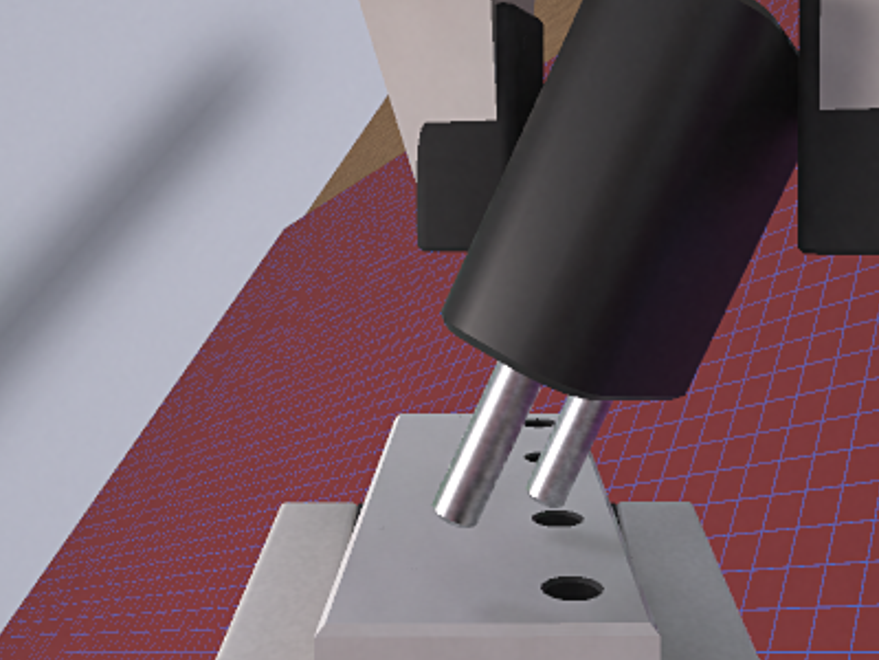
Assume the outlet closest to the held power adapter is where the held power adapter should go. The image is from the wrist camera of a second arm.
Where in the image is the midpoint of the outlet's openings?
(564, 550)

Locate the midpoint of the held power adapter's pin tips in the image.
(501, 508)

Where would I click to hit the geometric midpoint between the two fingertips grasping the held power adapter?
(661, 248)

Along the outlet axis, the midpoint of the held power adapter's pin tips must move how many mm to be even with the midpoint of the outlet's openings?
4.9 mm

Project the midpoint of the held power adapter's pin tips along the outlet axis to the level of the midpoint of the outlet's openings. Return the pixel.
(501, 558)

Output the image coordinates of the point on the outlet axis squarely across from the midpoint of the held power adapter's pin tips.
(564, 501)

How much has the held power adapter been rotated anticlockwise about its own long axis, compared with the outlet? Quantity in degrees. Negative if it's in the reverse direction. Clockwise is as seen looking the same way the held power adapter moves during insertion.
-31

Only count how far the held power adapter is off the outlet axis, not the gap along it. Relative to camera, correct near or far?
Far

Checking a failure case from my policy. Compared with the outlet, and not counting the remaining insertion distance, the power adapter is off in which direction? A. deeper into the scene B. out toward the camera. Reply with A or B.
B

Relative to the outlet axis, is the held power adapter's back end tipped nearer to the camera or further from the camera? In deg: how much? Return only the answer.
0°

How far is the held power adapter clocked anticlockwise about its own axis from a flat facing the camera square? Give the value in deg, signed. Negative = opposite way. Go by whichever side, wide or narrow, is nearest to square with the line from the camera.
-22

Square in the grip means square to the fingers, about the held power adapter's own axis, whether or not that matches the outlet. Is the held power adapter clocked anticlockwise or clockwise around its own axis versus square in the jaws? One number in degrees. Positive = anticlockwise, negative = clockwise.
-12
